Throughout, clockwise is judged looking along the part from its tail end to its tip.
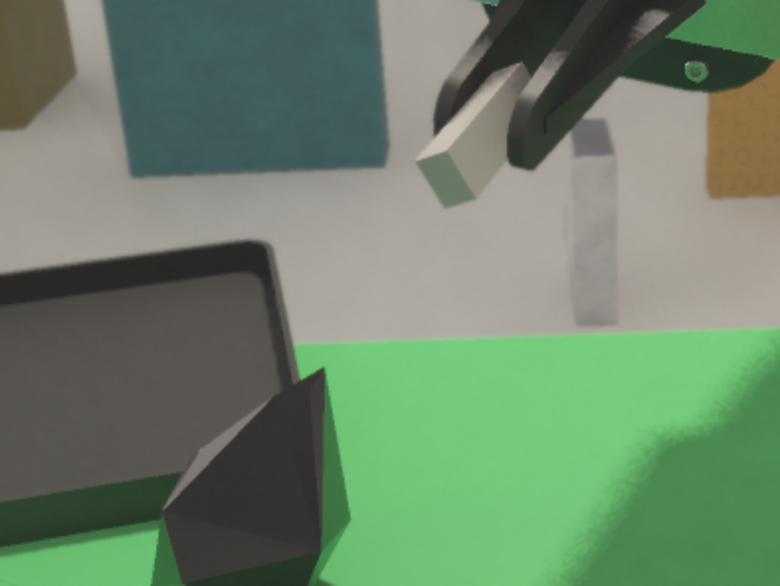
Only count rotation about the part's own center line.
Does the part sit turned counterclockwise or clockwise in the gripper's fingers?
Clockwise
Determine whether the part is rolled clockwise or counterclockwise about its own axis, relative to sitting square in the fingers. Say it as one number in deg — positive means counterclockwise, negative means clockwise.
-32
